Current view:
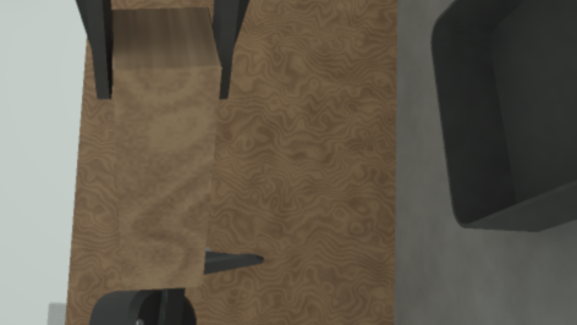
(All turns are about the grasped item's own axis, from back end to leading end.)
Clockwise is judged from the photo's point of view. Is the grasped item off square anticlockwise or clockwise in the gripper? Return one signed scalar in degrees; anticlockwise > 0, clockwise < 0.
+4

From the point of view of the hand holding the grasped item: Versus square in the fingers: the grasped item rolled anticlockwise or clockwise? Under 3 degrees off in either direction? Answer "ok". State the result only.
anticlockwise

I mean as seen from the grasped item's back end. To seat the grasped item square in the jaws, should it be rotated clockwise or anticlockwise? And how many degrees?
clockwise, 4 degrees

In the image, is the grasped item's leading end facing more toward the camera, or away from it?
away
